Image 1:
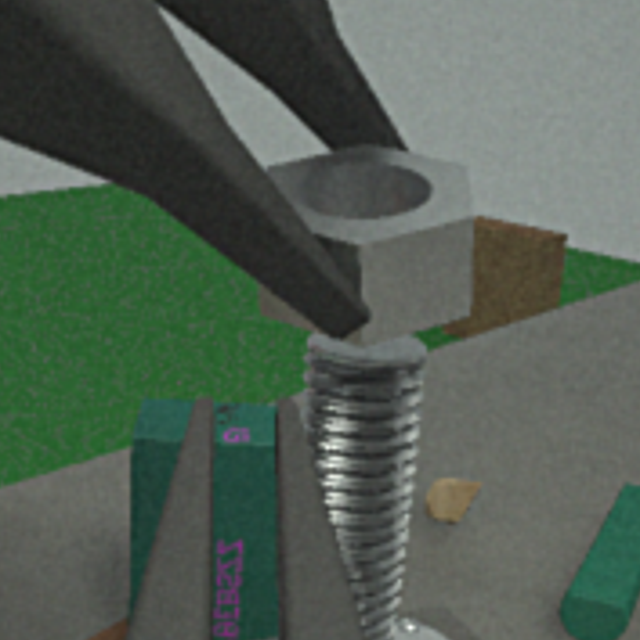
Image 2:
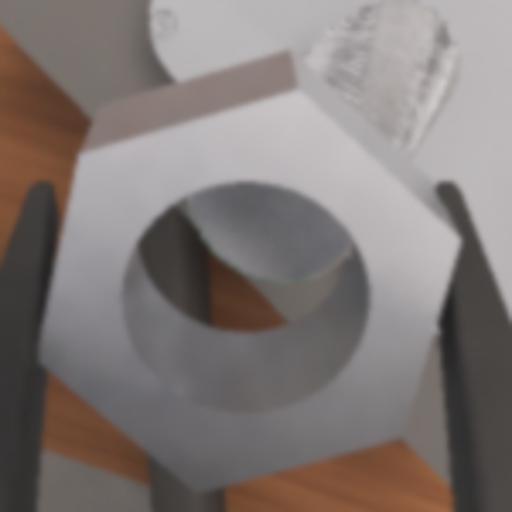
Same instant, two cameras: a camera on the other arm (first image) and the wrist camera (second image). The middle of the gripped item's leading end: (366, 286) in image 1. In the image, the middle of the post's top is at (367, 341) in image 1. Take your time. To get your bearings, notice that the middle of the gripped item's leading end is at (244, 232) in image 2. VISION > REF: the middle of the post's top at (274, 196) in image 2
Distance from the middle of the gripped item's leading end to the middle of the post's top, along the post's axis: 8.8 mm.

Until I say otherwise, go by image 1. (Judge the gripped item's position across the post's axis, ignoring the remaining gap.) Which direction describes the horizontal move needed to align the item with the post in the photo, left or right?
Right
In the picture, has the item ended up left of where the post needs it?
Yes
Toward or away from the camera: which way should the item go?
Toward the camera
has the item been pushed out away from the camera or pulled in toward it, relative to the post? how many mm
pushed out away from the camera, 0.8 mm
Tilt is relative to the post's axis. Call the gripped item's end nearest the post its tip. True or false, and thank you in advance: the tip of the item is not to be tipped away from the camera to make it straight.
True
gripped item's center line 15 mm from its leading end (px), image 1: (364, 201)
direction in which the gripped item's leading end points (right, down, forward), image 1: [0.07, 0.84, 0.54]
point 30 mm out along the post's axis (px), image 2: (177, 303)
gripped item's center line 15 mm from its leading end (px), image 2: (245, 291)
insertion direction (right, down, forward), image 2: [0.28, -0.24, 0.93]
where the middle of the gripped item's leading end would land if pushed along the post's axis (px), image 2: (269, 205)
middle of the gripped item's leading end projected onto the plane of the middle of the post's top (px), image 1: (362, 339)
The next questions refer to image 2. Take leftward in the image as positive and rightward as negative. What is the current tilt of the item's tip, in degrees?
16.7°
